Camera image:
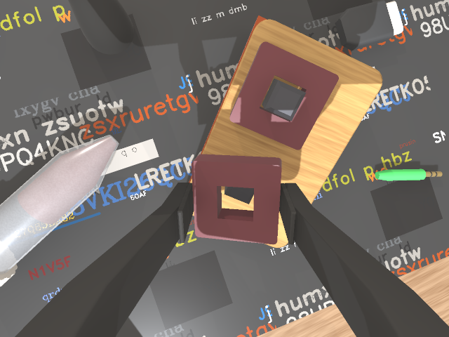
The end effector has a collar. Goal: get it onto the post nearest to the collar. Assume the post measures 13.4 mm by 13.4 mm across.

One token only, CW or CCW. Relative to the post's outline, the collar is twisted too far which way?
CCW

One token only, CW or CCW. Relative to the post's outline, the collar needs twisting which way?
CW

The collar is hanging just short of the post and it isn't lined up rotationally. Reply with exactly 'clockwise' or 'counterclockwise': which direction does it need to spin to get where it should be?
clockwise

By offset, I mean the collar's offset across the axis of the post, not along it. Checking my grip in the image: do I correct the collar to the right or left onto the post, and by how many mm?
Right, 1.9 mm

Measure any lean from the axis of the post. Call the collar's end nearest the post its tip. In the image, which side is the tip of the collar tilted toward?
Right

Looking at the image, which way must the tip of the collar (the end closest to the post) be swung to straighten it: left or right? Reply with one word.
left
